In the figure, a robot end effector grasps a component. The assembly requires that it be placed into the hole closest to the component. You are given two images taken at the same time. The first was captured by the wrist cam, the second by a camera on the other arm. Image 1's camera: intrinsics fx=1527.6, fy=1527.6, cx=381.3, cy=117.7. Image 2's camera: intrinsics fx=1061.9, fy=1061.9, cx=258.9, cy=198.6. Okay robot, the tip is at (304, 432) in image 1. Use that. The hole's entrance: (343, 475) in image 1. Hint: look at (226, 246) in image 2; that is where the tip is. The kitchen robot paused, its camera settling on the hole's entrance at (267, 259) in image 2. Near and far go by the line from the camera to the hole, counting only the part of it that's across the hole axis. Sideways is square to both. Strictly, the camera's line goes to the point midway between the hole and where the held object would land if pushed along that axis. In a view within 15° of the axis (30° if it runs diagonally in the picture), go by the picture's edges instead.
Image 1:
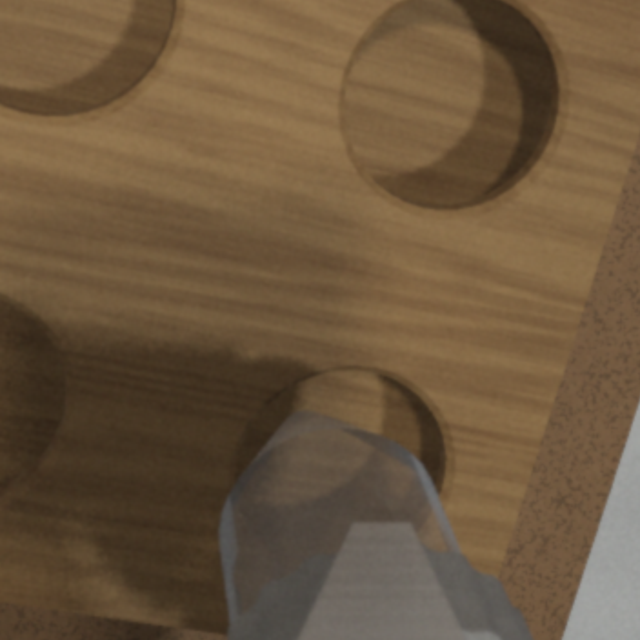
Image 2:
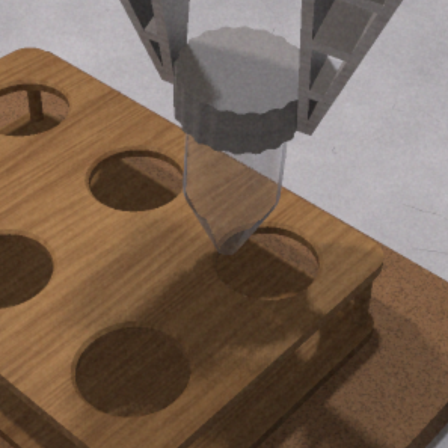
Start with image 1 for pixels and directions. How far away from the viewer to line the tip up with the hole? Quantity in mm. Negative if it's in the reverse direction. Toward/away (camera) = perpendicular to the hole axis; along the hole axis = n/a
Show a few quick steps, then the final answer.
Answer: Image 1: tip at (304, 432), hole at (343, 475)
Image 2: tip at (226, 246), hole at (267, 259)
Let g be the gap along the axis, d the offset away from image 1's camera, and s the offset to the right in image 1
s ≈ -2.1 mm
In image 1 it looks -7.4 mm out along the axis: 0.47 g + 0.88 d + 0.01 s = -7.4
In image 2 it looks 3.1 mm out along the axis: 0.71 g + 0.03 d + 0.7 s = 3.1
Solving: g = 6.9 mm, d = -12.1 mm
=> 12.1
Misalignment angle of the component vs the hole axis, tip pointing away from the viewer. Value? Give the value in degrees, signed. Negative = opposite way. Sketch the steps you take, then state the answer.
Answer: If it were straight, the component would be seen about 26° from end-on
It's seen about 29° from end-on
Its tail end leans 29 - 26 = 3° away from the viewer, so its tip points toward the viewer
=> -3
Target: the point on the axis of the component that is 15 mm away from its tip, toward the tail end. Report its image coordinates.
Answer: (320, 490)
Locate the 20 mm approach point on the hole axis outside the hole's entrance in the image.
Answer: (377, 542)
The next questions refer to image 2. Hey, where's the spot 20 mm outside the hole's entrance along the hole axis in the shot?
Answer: (270, 208)
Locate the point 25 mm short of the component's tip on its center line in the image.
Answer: (232, 185)
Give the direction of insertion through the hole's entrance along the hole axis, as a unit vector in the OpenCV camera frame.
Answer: [-0.03, 0.75, 0.66]
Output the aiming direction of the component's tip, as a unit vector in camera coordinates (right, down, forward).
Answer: [-0.08, 0.68, 0.72]
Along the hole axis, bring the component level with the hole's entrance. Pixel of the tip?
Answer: (226, 263)
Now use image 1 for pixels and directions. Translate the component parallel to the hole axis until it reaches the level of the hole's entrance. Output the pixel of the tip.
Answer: (295, 412)
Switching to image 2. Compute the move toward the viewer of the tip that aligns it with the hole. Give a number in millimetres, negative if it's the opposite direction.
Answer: -2.2
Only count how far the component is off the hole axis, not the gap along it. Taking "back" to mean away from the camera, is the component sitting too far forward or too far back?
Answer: too far forward
